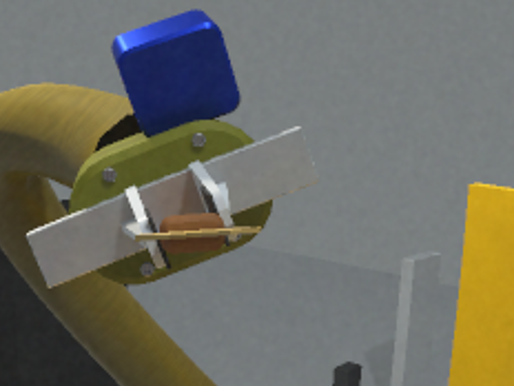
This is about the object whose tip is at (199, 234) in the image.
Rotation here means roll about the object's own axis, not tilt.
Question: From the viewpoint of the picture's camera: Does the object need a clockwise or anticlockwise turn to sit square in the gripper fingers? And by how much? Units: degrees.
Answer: anticlockwise, 18 degrees

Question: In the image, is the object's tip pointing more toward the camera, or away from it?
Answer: toward
